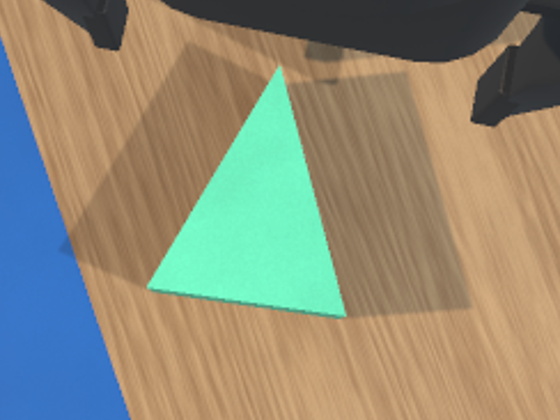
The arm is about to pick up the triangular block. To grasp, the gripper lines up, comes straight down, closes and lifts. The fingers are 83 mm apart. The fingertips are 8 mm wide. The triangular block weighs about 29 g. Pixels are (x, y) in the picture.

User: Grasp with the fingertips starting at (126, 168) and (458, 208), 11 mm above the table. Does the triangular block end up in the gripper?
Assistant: Yes.
